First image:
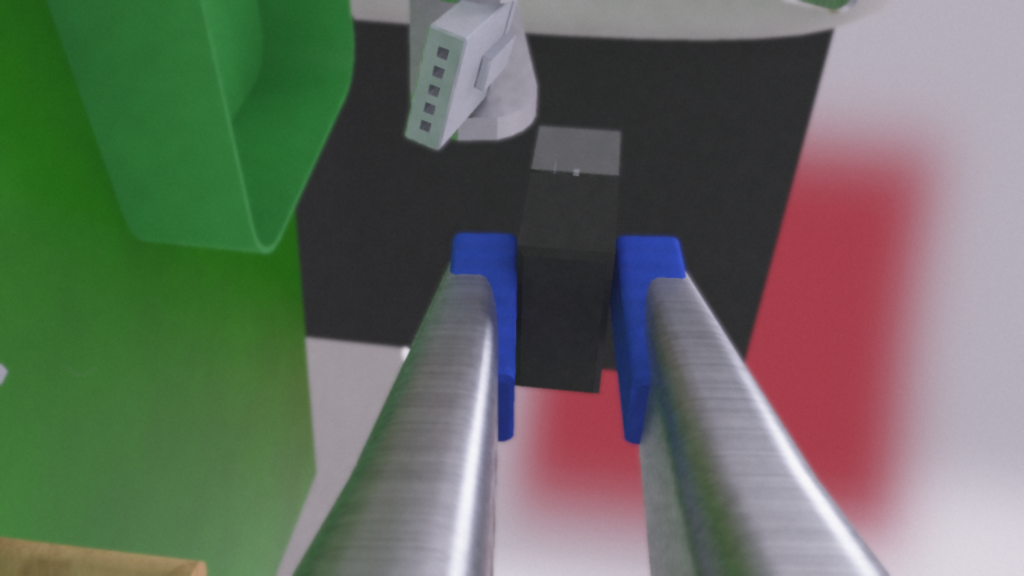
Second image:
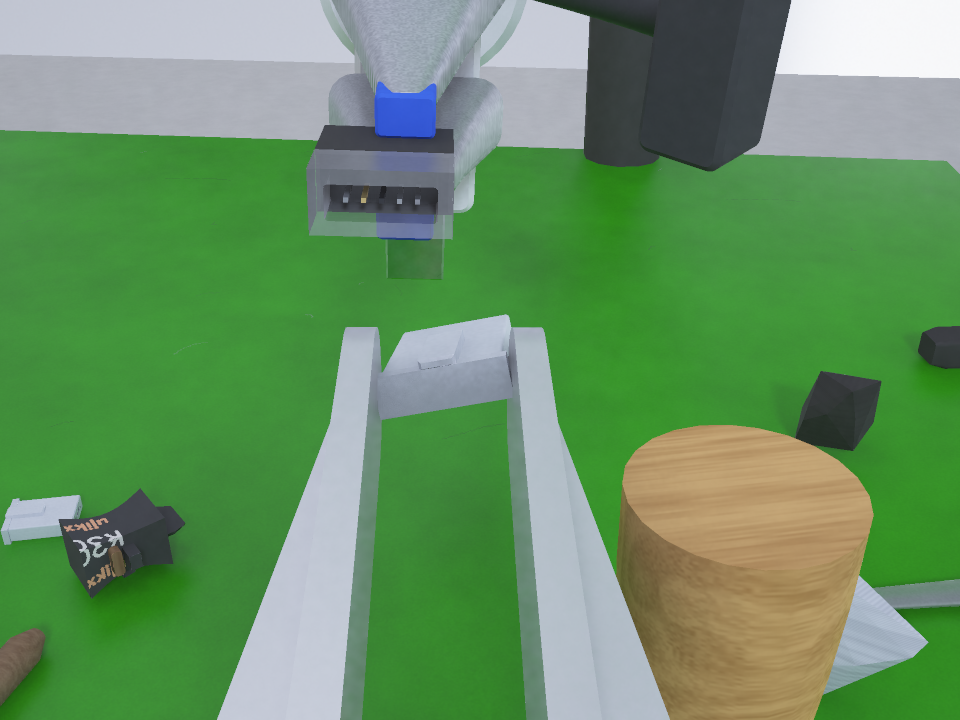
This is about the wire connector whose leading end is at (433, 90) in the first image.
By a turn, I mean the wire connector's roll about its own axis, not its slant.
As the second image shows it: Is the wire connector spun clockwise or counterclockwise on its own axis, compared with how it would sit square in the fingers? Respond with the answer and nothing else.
counterclockwise
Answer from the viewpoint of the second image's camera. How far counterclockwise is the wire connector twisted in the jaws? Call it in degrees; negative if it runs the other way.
12
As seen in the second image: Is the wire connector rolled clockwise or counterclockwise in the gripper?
counterclockwise
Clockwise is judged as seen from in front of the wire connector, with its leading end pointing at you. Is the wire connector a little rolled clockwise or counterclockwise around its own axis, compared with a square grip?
clockwise
